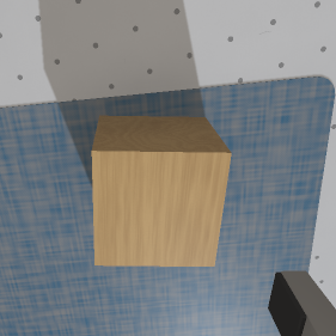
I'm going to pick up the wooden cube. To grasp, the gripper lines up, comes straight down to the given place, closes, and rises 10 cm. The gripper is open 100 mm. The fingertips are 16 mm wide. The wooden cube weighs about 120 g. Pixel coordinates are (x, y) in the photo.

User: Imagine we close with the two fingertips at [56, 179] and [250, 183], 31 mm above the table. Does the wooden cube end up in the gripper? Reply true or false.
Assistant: true
